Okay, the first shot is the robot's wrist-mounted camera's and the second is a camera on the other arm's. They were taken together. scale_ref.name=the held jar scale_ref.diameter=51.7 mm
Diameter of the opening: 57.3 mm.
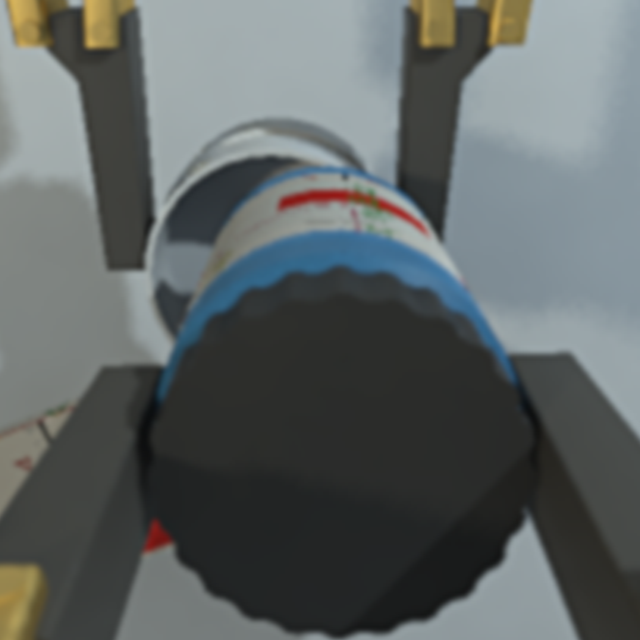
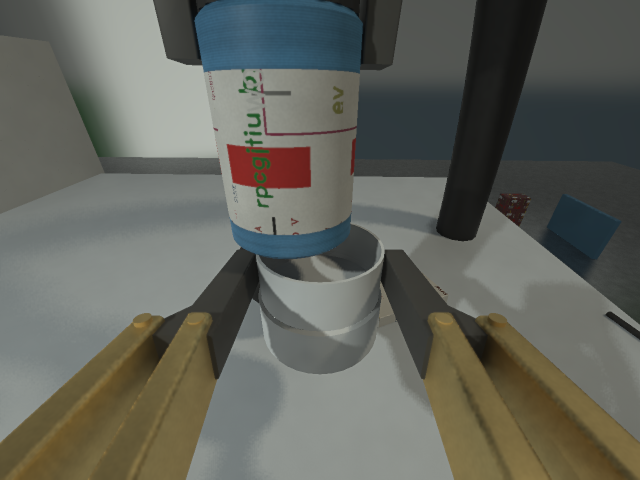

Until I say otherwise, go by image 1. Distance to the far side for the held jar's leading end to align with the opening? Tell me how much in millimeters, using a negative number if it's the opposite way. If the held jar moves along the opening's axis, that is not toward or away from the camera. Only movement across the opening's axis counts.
+2
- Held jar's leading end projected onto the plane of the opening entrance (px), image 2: (293, 246)
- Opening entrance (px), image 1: (272, 277)
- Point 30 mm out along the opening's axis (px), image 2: (319, 182)
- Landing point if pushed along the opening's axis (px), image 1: (324, 269)
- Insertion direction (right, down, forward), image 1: [0.02, -0.31, 0.95]
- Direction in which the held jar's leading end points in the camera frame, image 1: [0.02, -0.31, 0.95]
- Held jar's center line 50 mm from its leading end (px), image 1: (332, 366)
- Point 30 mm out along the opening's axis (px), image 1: (266, 320)
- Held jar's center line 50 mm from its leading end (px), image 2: (285, 107)
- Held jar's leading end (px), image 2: (292, 230)

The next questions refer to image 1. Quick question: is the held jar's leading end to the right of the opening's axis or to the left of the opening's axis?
Right
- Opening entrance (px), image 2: (319, 244)
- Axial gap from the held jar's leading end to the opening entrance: 9 mm
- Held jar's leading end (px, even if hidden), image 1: (325, 279)

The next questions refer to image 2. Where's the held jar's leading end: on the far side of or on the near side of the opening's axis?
Near side

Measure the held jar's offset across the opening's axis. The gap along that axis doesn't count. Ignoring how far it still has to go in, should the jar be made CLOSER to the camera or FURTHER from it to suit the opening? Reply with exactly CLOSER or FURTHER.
FURTHER

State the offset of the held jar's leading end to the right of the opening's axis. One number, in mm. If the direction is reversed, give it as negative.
-12

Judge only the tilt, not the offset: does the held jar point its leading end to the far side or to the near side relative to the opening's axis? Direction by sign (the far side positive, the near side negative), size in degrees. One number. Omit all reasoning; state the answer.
0
